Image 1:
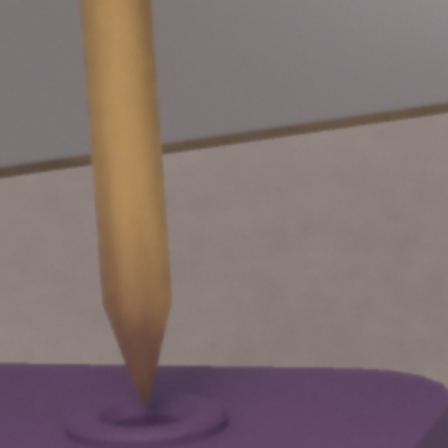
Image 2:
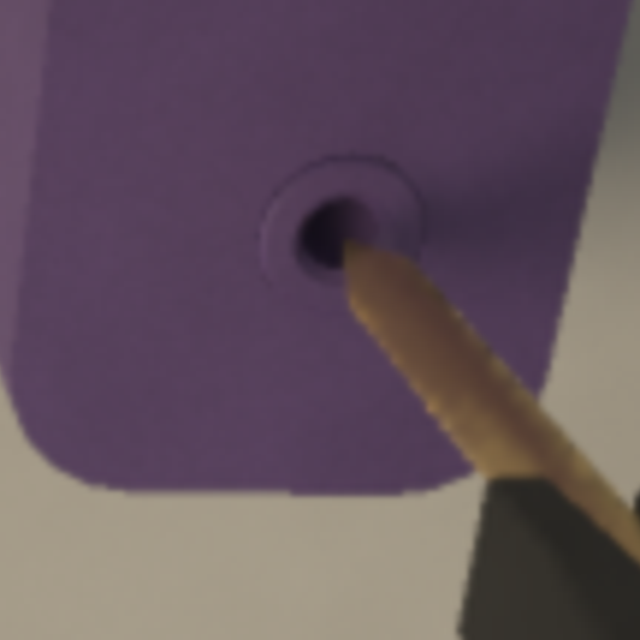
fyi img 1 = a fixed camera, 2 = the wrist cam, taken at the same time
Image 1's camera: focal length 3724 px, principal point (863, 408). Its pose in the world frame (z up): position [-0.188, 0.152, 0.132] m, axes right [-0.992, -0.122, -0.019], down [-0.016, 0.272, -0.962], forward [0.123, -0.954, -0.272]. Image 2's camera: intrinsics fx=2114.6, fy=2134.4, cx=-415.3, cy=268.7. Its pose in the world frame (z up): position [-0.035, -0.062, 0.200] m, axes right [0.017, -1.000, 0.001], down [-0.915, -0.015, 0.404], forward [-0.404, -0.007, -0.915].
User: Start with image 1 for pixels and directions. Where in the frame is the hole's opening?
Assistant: (146, 413)
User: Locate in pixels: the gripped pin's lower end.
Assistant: (144, 400)
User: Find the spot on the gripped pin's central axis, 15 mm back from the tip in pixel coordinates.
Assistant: (130, 214)
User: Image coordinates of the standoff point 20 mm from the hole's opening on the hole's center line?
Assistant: (128, 164)
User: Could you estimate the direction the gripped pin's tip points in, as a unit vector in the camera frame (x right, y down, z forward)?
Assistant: [0.02, 0.96, 0.27]
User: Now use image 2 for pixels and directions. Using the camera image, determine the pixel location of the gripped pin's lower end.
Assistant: (348, 244)
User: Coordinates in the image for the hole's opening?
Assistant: (344, 239)
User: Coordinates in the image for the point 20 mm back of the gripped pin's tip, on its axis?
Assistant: (447, 364)
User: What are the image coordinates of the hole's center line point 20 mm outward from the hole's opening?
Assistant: (443, 357)
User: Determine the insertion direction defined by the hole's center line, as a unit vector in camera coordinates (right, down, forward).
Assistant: [0.00, -0.40, 0.91]
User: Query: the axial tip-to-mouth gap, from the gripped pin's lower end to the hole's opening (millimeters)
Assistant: 1.1
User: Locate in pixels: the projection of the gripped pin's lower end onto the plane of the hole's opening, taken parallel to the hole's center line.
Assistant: (343, 238)
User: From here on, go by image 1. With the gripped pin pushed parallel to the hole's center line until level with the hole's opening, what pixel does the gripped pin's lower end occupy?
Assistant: (145, 414)
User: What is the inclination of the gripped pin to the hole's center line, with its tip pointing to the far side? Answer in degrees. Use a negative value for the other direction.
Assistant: 0.0
